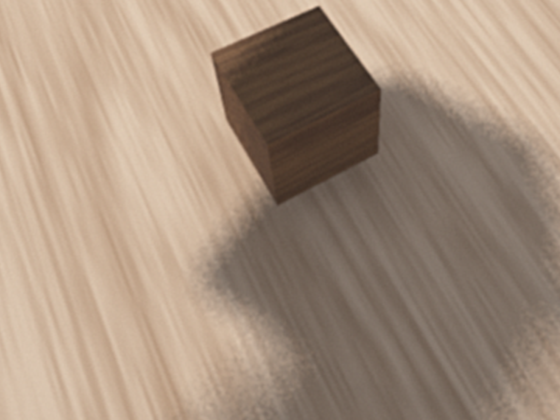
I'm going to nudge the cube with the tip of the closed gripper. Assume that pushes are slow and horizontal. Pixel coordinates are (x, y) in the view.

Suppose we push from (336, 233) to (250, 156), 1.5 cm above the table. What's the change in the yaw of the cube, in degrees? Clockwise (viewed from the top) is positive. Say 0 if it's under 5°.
52
